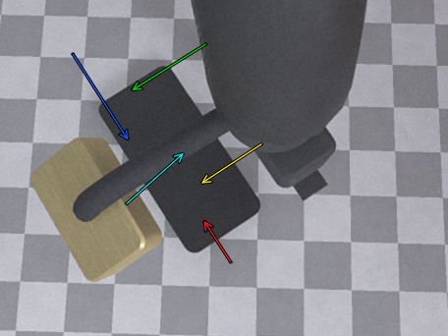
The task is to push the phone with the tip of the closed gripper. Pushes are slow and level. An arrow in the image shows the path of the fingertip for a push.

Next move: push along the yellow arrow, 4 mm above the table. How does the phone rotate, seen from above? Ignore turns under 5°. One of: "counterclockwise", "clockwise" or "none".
clockwise

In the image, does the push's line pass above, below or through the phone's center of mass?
Below it

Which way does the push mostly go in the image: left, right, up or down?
left

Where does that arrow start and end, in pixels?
From (261, 144) to (202, 182)
